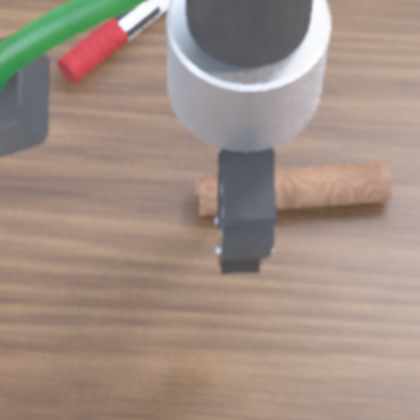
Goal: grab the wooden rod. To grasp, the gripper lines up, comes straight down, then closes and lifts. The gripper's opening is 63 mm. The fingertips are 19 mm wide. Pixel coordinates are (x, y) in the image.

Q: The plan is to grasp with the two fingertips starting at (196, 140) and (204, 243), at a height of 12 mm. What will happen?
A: It's held firmly, and lifts cleanly.
